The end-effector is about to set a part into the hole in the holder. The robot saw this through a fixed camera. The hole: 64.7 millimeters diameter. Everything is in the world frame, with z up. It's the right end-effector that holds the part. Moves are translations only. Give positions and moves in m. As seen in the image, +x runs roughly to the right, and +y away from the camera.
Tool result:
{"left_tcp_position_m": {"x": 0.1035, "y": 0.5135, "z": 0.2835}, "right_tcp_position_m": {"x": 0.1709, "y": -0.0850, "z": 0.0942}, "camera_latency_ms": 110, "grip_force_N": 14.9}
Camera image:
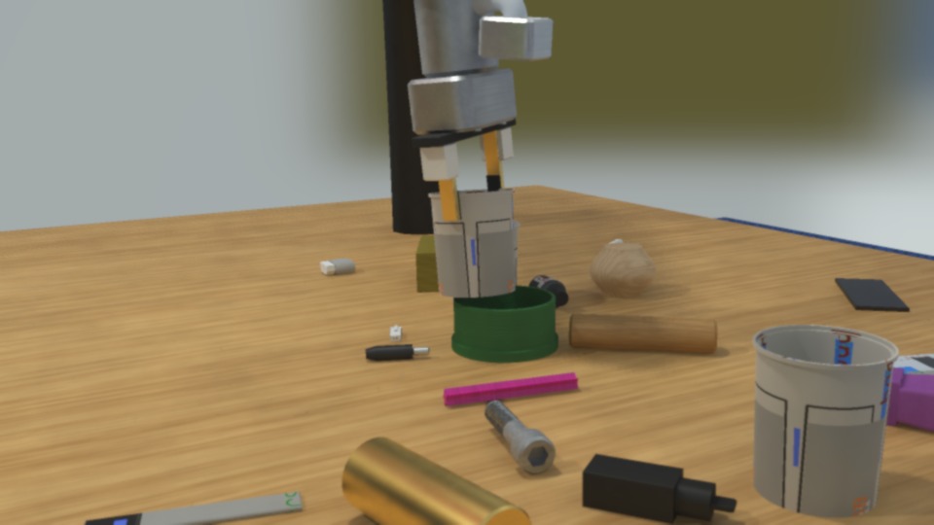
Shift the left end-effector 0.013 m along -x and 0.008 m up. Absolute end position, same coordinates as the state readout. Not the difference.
{"x": 0.0905, "y": 0.5135, "z": 0.2915}
